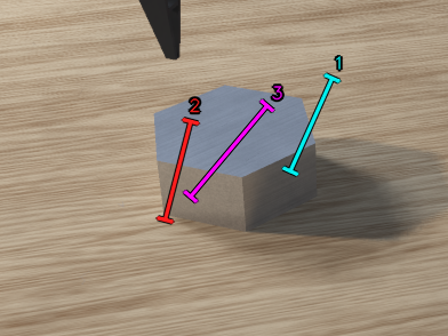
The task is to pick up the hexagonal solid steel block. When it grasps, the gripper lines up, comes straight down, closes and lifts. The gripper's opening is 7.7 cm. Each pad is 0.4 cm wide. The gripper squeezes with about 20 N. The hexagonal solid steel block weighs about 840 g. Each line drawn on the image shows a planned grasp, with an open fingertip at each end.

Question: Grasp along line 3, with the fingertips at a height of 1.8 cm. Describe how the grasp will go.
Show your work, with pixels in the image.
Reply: Open fingertips: (190, 196) and (267, 105)
Way in: clear.
The fingers overlap it by 0.9 cm from their tips.
Width at the pads: 6.6 cm
Once gripped, the pads press on it head-on.
Weight: about 840 g
Center of mass: (234, 154), 0.1 cm horizontally from the middle of where it's gripped
The pads can hold that.
Answer: It's held firmly, and lifts cleanly.
